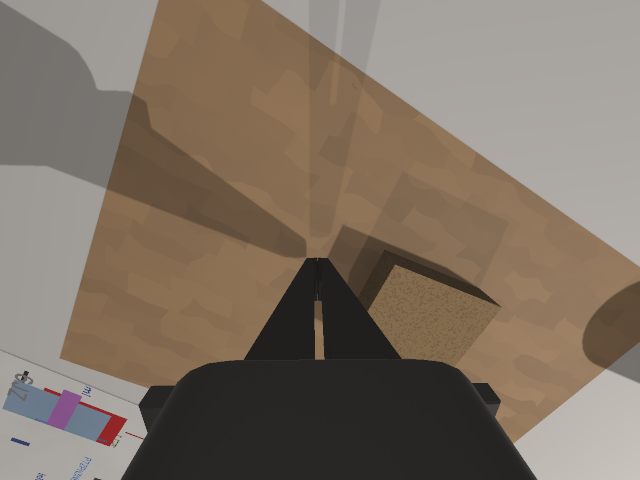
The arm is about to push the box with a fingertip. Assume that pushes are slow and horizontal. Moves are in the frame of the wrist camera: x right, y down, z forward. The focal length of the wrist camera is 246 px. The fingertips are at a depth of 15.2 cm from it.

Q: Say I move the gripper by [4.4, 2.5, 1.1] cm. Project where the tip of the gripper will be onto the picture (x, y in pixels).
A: [384, 302]

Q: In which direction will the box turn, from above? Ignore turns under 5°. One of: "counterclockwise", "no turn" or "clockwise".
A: no turn

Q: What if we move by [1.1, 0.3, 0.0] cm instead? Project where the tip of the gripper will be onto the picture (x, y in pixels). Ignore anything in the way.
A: [335, 272]

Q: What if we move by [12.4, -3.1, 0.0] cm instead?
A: [518, 216]
